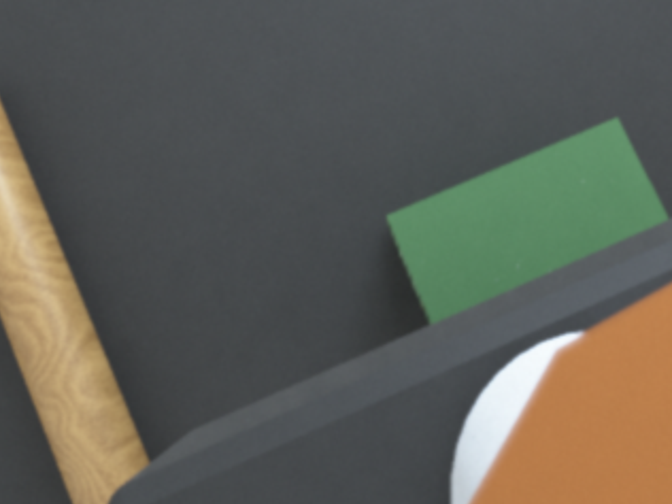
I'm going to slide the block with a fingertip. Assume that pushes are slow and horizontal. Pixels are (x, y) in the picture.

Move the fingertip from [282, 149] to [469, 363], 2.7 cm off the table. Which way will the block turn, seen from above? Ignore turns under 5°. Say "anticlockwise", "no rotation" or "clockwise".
anticlockwise
